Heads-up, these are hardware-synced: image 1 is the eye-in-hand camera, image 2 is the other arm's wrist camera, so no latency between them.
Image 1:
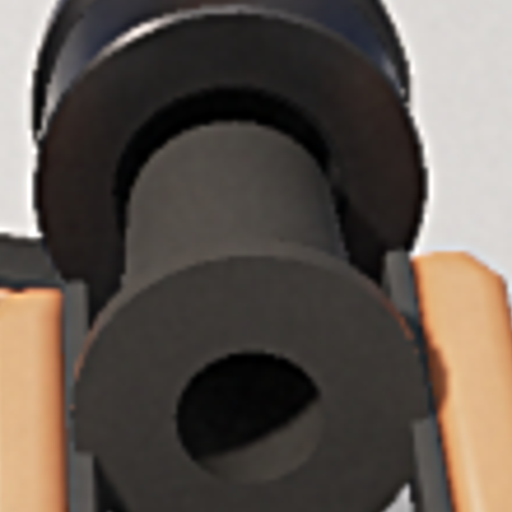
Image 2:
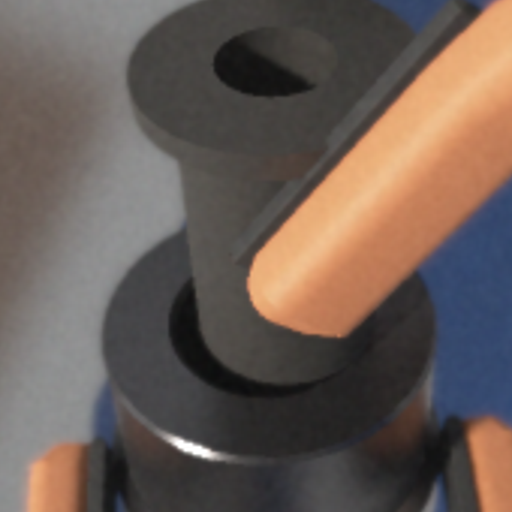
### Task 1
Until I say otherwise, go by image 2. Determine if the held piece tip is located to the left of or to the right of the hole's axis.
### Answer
Right
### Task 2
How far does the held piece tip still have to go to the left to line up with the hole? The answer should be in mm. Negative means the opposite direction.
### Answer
1.6
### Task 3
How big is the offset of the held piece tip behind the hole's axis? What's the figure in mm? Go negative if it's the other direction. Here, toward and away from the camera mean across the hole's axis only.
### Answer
0.1
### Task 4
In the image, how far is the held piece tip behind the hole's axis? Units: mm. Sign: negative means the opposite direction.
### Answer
0.1
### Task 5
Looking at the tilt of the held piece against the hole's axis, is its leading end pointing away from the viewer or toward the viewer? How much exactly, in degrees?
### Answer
0.0°
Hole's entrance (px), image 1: (230, 196)
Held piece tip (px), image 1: (230, 218)
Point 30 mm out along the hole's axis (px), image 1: (255, 442)
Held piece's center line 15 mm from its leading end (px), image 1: (241, 325)
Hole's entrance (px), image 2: (267, 316)
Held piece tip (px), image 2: (287, 313)
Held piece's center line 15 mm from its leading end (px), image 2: (280, 176)
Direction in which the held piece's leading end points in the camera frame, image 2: [0.05, 0.73, 0.68]
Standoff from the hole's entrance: 0.2 mm
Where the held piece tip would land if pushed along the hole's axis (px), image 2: (287, 314)
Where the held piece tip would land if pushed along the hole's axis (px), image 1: (230, 217)
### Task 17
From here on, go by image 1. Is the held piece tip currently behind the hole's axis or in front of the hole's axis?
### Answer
Behind
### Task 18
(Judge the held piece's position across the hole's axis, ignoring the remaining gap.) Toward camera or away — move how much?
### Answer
1.6 mm toward the camera.
